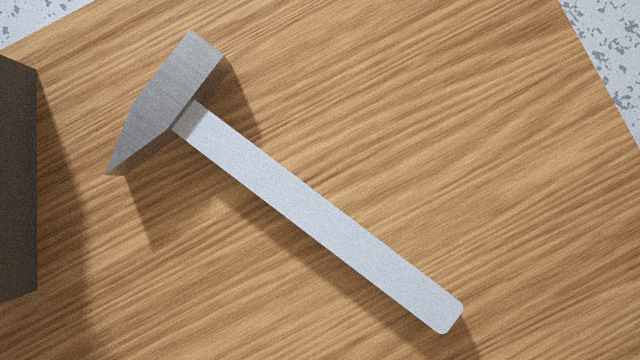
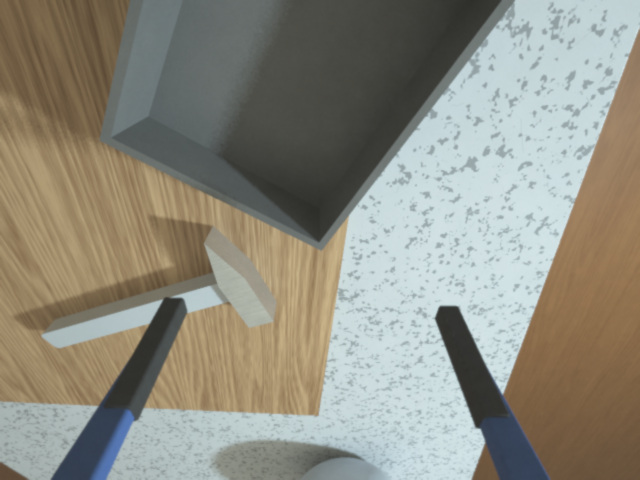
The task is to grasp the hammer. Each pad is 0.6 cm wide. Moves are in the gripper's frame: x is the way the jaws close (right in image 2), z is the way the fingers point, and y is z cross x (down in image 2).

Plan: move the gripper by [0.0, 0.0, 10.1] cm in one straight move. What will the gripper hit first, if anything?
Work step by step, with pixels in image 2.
Path of the gripper's tip: [312, 308] to [315, 194]
Height above the table: 8.9 cm to -1.2 cm
After 8.9 cm, a finger hits the table at [223, 194].
Answer: The table

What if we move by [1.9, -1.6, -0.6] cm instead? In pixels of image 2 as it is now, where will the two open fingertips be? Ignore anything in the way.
[224, 288] and [502, 296]

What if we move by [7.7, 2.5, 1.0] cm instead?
[366, 330] and [575, 336]

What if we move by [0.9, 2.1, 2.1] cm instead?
[228, 303] and [431, 309]

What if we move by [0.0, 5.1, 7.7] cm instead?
[240, 274] and [385, 278]

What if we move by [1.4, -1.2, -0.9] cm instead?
[211, 302] and [491, 310]

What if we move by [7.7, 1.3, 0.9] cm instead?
[371, 315] and [590, 322]

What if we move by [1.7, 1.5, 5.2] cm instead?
[254, 255] and [432, 261]
